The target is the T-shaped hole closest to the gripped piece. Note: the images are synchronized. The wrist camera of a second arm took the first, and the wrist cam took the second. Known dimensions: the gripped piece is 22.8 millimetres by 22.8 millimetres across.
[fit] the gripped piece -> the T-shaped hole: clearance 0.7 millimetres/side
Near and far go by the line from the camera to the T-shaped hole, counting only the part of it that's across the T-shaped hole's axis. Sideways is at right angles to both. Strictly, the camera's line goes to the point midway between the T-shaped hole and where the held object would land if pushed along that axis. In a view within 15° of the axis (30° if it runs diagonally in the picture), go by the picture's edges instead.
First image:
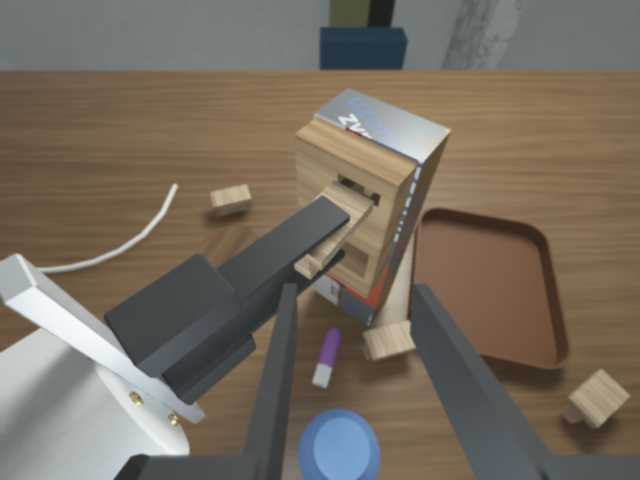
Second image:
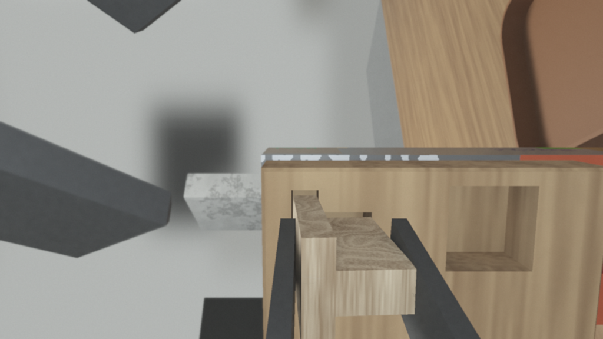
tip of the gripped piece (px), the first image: (351, 206)
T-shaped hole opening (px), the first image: (356, 201)
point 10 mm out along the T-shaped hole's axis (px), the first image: (344, 213)
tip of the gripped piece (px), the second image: (332, 233)
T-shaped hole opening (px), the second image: (331, 229)
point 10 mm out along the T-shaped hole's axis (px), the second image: (334, 239)
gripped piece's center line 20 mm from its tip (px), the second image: (343, 257)
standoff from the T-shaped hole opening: 0.0039 m
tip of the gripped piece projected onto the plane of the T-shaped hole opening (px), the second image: (331, 229)
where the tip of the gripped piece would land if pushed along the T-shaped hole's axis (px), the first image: (356, 201)
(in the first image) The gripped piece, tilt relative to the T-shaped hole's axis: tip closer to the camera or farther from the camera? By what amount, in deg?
3° closer
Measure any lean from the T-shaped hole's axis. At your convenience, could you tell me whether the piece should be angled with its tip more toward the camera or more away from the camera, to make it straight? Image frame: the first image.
Away
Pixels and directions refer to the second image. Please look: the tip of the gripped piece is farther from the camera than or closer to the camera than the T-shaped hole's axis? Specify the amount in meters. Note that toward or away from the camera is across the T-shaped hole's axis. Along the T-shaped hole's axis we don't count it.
0.0001 m closer
